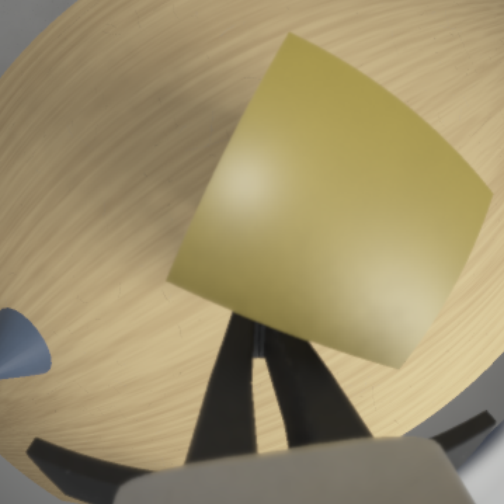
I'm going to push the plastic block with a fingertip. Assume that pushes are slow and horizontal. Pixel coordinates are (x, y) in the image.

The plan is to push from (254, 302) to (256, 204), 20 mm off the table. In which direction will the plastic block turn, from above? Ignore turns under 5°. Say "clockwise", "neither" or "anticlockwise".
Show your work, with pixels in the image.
In the image, it goes mostly up.
The center of mass is at (314, 206). Projected to the push's height, it's at (298, 200).
The push's line passes left of the center of mass.
Pushing up, left of the center of mass, turns it clockwise.
Answer: clockwise
